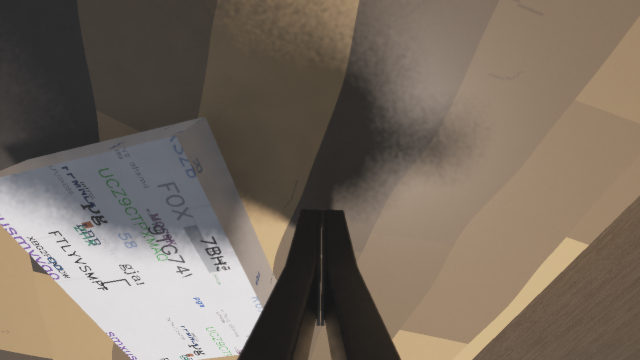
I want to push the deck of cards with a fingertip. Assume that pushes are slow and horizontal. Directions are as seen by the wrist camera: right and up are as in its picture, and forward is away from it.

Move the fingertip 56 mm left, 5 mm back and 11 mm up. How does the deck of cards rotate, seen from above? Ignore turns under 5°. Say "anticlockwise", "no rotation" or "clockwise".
anticlockwise

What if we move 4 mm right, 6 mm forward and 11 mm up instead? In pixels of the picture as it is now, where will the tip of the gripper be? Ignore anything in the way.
(331, 203)
